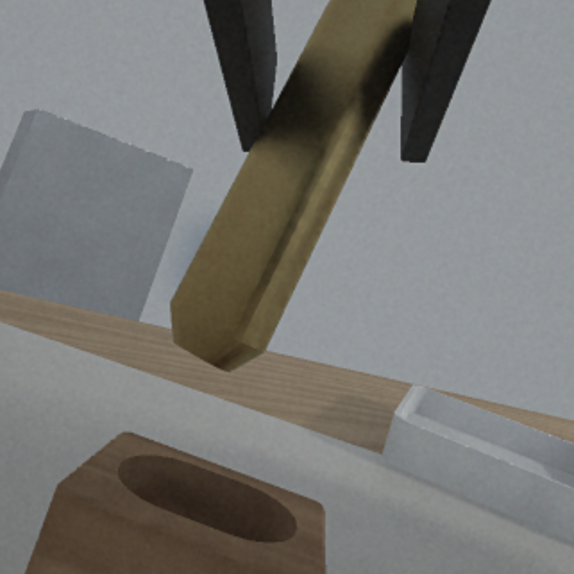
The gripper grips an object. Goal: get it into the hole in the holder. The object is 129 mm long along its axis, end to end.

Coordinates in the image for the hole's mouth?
(207, 495)

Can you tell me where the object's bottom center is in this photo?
(201, 356)

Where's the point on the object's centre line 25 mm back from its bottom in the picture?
(289, 182)

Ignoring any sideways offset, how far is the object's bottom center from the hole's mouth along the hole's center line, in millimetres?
10.7 mm

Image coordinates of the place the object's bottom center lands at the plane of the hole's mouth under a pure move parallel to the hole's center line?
(171, 443)

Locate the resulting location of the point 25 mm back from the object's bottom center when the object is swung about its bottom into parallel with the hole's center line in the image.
(265, 169)

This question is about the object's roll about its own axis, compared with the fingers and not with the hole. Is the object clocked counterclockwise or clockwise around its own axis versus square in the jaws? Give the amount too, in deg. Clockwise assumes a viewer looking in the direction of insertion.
20° clockwise

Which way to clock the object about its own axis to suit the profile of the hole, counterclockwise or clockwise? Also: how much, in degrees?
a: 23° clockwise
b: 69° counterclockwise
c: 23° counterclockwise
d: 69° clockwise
c

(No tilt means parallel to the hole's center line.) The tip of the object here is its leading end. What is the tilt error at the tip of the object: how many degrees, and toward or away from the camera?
5° toward the camera

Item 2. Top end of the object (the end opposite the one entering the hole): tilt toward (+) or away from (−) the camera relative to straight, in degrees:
-5°

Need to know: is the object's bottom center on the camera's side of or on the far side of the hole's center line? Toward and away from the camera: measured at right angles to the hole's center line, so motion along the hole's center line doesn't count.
Far side

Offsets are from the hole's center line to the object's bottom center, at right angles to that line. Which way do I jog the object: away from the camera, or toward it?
toward

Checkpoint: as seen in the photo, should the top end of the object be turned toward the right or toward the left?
left

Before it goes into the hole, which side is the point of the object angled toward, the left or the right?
It's angled toward the left.
